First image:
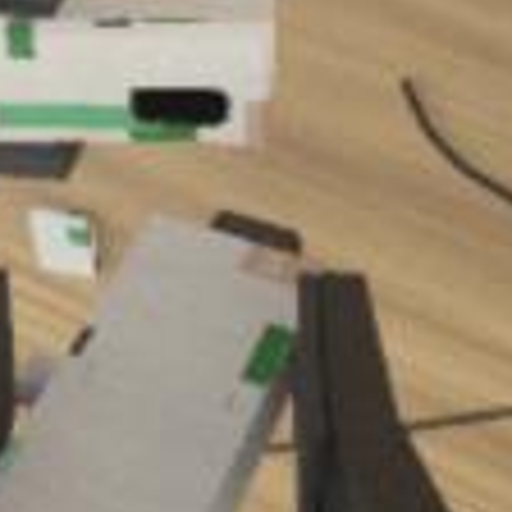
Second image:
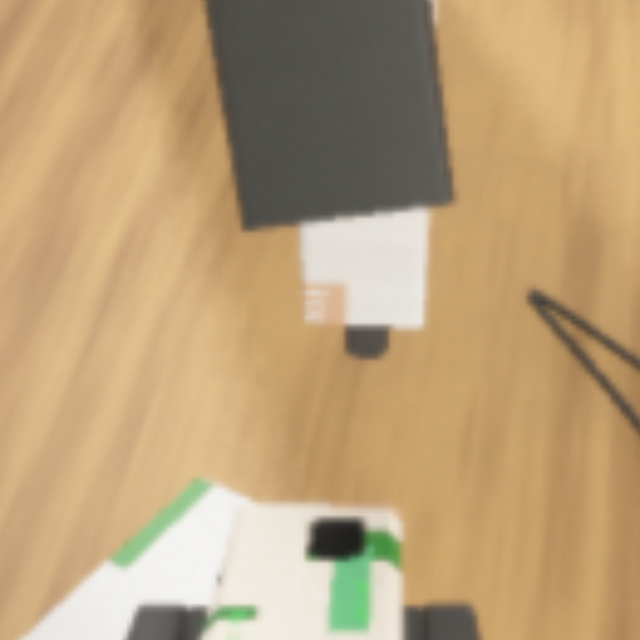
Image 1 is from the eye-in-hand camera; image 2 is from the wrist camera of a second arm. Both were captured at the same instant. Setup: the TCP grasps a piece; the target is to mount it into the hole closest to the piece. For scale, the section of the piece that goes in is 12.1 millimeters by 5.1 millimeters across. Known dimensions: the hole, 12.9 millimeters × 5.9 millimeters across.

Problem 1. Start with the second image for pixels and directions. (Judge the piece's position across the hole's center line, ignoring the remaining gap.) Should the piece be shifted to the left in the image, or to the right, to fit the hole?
It should be shifted to the left.

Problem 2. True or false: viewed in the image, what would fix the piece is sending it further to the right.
False

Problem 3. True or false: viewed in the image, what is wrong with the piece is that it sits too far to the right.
True

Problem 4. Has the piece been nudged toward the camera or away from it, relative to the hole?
Away from it

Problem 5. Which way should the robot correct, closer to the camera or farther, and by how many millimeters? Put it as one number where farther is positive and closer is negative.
-11 mm

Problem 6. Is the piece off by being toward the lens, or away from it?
Away from the lens, 11 mm.

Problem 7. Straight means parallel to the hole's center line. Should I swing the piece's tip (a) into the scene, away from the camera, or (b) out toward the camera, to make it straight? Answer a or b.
b

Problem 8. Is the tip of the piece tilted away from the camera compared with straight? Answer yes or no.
yes

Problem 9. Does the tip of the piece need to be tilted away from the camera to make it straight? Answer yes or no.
no
